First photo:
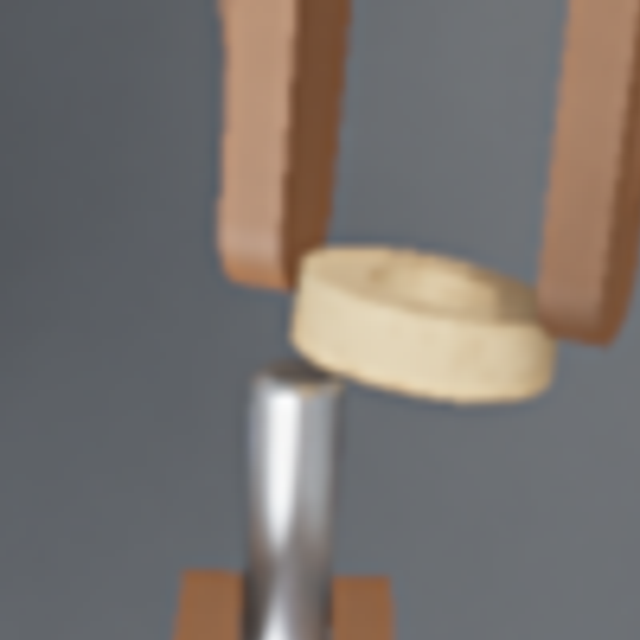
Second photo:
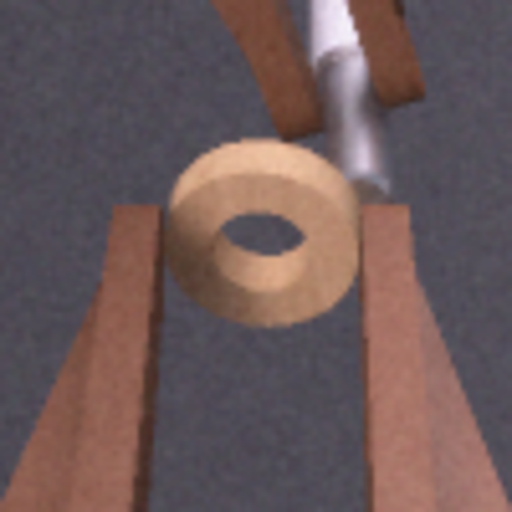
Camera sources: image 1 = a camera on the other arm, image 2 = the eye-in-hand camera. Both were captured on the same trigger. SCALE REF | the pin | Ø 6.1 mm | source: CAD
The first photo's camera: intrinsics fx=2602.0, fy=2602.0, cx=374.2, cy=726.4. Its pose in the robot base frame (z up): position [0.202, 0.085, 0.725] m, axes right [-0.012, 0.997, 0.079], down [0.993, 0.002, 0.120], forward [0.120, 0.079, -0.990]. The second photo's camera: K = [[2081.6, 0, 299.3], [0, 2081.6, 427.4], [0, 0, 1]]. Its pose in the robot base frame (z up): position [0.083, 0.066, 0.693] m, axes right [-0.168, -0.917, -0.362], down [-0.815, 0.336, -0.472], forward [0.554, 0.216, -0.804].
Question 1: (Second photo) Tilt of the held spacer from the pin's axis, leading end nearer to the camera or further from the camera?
nearer
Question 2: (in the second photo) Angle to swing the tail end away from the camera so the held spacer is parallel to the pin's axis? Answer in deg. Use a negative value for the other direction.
-8
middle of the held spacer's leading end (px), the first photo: (420, 359)
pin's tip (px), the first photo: (299, 372)
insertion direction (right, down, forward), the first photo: [-0.06, 0.87, 0.49]
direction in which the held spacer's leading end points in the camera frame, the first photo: [-0.18, 0.91, 0.39]
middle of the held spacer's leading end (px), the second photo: (265, 217)
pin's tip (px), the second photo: (360, 204)
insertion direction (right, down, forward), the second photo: [0.00, -0.58, 0.82]
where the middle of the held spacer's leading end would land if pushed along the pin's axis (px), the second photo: (266, 203)
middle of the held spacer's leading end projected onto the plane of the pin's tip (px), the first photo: (418, 395)
